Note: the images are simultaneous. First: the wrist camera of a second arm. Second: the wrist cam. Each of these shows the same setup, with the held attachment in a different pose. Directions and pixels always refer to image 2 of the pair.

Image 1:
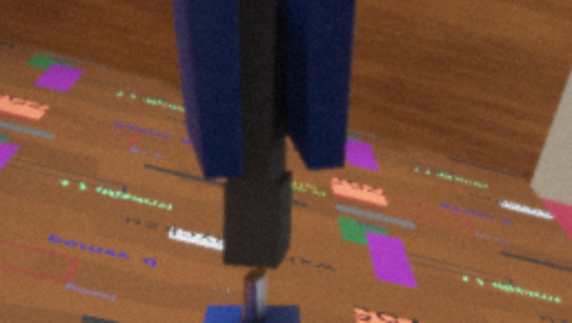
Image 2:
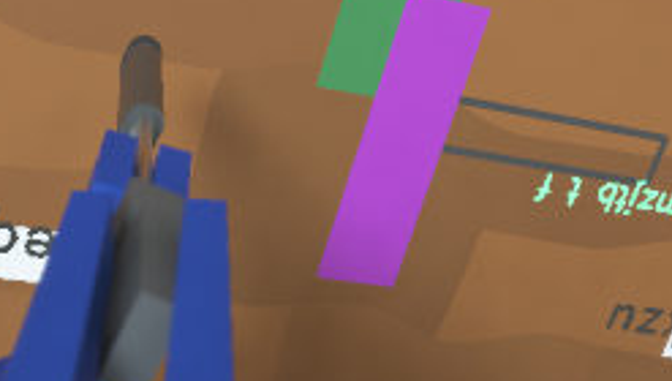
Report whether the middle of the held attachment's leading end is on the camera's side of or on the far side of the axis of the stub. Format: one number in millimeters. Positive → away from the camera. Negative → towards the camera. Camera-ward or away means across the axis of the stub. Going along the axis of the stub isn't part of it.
-1.3
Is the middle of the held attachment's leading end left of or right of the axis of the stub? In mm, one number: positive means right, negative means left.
0.5
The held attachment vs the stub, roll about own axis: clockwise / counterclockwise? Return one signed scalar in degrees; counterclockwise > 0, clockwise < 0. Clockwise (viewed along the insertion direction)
3
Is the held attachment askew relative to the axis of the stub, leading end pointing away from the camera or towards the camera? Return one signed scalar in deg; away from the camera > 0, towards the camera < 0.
0
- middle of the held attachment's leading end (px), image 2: [142, 221]

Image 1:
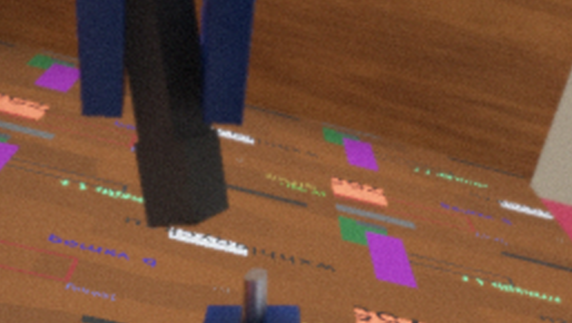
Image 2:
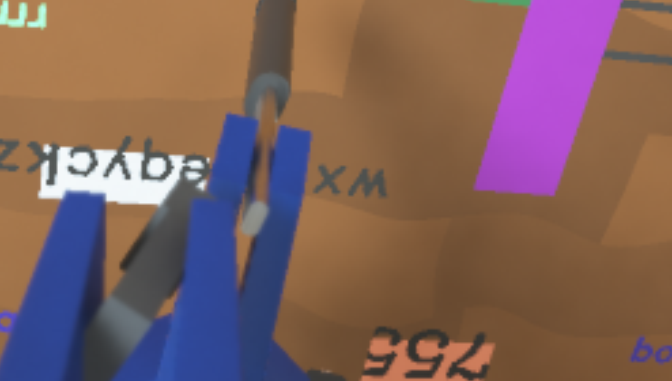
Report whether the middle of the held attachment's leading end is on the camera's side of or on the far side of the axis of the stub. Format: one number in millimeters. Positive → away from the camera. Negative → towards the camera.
-2.0
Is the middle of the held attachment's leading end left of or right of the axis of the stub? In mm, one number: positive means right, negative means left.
-9.8
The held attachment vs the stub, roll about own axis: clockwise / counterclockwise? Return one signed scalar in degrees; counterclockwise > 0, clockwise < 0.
-9
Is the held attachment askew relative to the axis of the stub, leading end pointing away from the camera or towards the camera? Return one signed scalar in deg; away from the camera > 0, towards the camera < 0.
5
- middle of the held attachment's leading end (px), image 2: [185, 221]

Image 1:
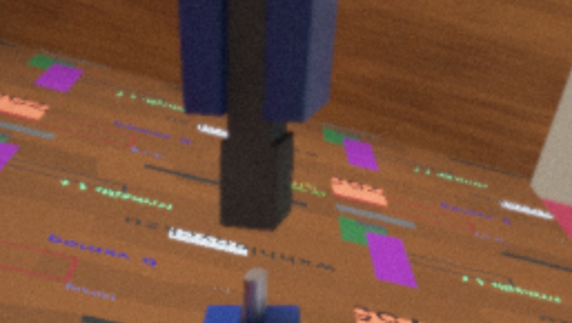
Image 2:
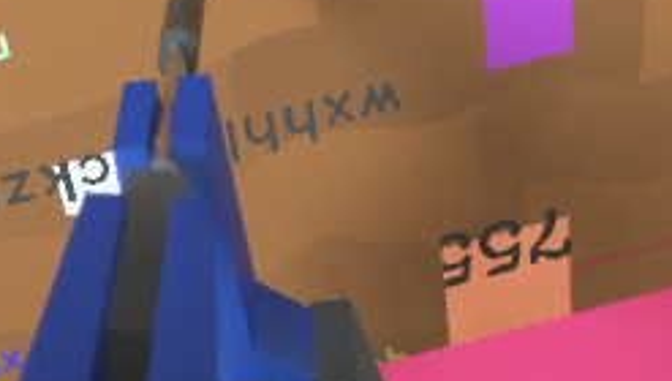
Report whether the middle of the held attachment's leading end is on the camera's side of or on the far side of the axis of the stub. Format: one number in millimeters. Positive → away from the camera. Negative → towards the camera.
0.0
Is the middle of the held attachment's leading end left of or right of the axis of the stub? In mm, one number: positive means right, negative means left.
0.0
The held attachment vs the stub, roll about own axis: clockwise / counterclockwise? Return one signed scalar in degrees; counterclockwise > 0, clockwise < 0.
0
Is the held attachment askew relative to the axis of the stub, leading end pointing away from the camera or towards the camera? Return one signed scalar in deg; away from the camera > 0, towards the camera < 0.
0
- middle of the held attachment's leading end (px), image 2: [155, 204]

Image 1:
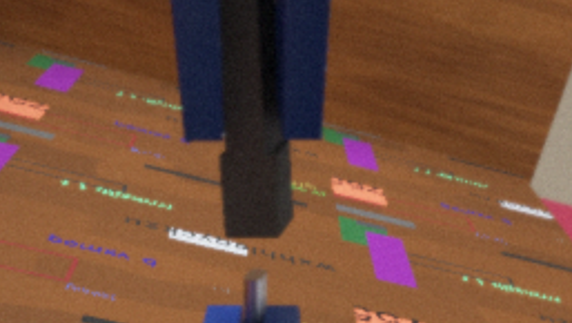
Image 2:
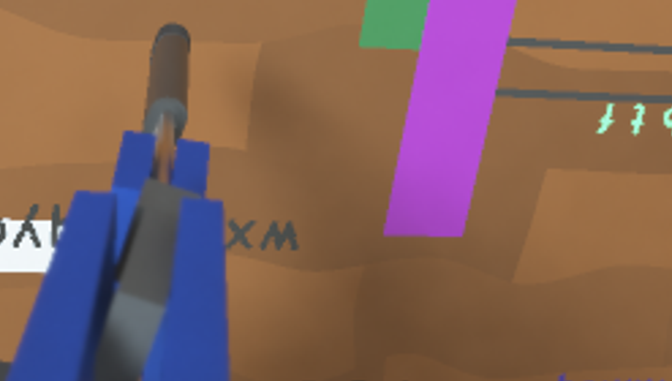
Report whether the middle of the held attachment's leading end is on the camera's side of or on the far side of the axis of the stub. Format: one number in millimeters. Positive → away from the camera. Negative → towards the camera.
-2.7
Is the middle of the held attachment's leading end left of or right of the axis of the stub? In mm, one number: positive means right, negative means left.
0.7
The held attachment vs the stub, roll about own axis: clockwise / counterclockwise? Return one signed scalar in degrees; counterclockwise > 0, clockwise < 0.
1
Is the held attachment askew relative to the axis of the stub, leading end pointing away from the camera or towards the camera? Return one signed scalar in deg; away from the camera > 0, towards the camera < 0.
1
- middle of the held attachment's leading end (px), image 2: [162, 221]

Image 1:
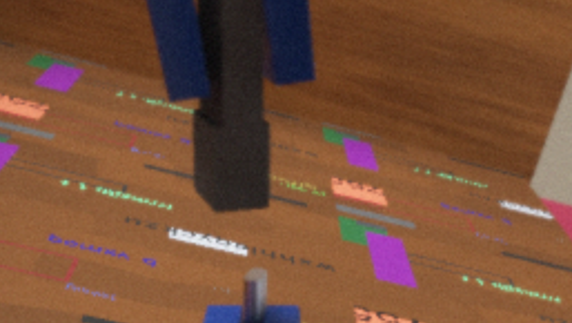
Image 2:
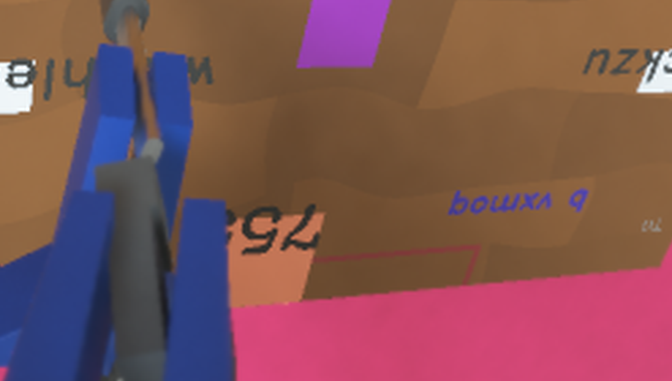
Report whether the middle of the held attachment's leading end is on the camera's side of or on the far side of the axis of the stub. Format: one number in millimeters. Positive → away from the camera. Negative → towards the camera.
-1.2
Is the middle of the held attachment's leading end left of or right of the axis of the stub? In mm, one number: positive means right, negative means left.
-3.5
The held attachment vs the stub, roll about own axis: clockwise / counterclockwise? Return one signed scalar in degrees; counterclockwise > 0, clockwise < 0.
32
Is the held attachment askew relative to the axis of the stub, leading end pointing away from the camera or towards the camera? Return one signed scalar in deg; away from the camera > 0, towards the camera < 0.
-2
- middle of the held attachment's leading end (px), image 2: [130, 192]

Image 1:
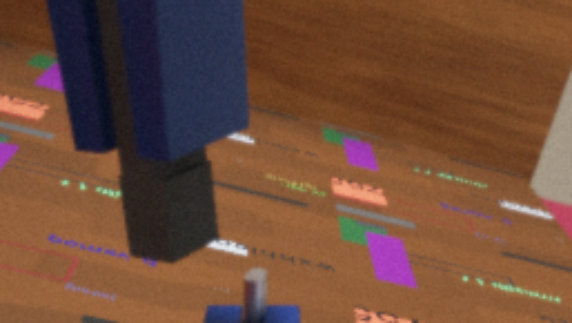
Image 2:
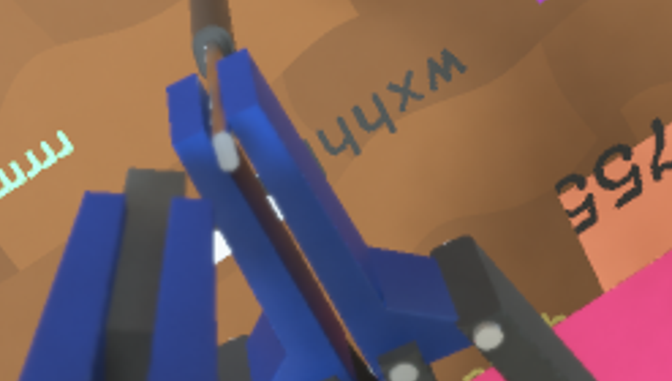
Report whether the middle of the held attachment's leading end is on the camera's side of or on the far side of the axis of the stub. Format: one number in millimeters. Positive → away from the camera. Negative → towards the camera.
6.0
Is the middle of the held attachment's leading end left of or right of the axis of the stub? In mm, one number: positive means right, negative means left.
-10.2
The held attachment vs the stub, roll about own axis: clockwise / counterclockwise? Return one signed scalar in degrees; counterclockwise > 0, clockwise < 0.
-20
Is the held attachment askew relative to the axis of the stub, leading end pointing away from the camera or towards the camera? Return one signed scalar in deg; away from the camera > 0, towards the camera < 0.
-5
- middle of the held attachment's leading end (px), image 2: [155, 204]
